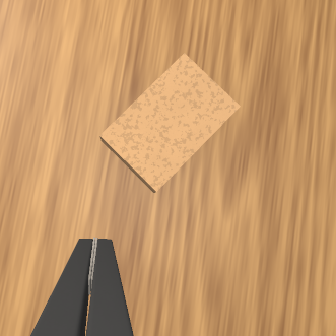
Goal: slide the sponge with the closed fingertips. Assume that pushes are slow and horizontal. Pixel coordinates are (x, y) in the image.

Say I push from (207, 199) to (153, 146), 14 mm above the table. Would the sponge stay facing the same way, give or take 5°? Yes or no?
No
